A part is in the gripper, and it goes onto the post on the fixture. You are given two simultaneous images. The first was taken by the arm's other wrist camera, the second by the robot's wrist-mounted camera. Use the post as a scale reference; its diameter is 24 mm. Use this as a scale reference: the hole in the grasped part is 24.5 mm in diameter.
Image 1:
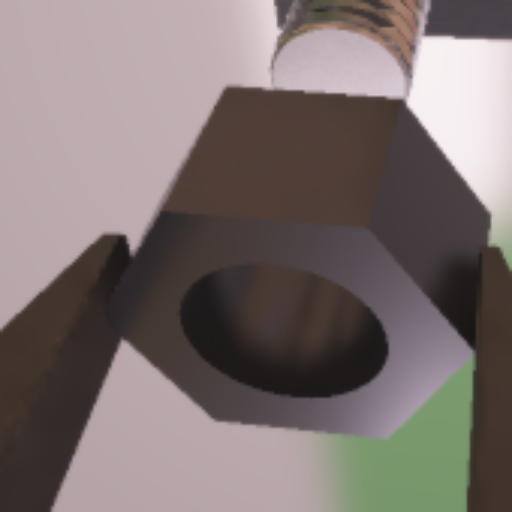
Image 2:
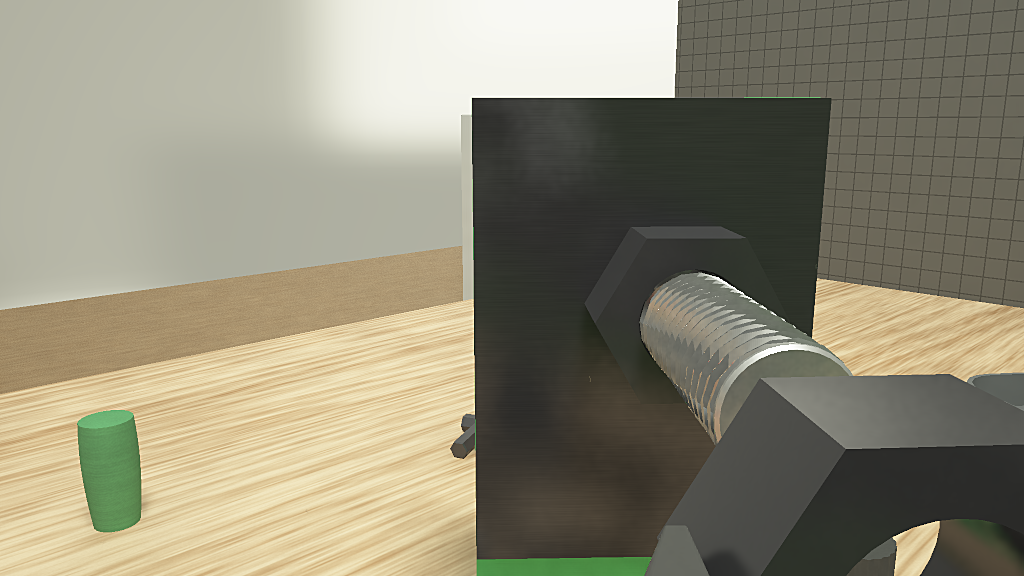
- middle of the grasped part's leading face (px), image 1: [327, 199]
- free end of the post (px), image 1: [339, 82]
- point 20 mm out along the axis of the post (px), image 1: [311, 173]
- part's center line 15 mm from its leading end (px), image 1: [296, 294]
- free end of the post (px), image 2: [790, 418]
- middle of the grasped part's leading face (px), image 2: [840, 530]
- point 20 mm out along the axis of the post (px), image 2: [849, 475]
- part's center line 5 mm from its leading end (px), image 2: [861, 552]
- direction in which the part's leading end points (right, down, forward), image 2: [-0.06, -0.20, 0.98]
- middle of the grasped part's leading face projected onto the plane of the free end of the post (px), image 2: [761, 438]
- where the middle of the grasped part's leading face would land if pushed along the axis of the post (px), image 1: [364, 68]

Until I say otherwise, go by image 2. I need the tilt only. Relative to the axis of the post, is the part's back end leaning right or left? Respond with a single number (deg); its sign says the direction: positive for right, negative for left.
+2

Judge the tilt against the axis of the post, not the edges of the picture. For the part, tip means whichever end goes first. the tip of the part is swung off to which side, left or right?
left

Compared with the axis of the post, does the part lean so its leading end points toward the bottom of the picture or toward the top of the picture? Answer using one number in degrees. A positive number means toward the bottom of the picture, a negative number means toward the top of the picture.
0

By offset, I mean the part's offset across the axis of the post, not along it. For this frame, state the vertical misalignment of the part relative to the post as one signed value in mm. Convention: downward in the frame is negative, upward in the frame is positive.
-3.2 mm

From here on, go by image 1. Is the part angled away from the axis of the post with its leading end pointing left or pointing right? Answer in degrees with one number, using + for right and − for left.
+2

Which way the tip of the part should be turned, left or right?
It should be turned to the left.

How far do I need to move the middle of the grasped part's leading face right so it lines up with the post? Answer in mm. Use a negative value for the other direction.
-3.2
